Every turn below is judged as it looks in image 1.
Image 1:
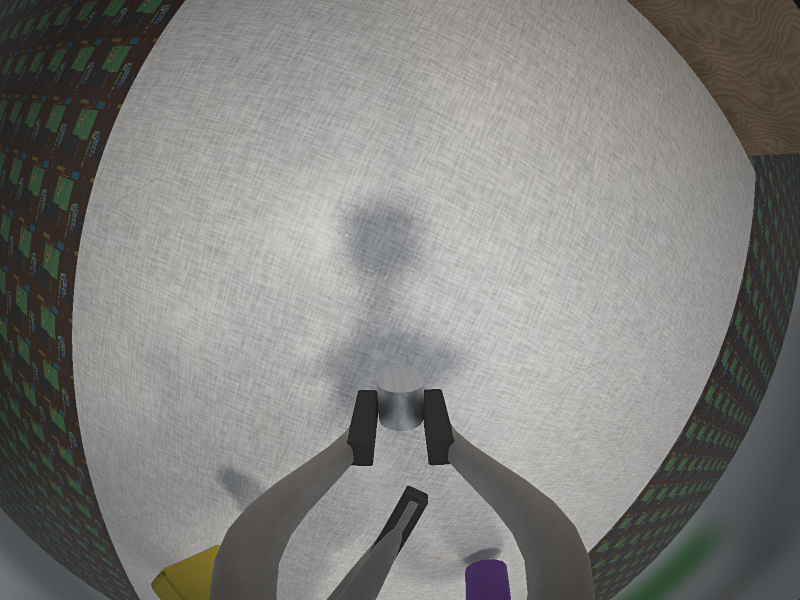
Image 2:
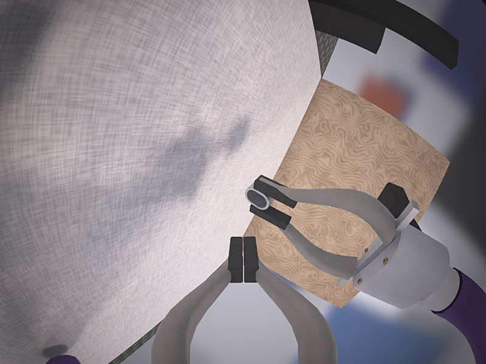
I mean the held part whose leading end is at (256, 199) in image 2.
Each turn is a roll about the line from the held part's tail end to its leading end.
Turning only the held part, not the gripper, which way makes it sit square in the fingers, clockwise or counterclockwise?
clockwise
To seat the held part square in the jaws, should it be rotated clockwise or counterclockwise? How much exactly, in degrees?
7 degrees clockwise
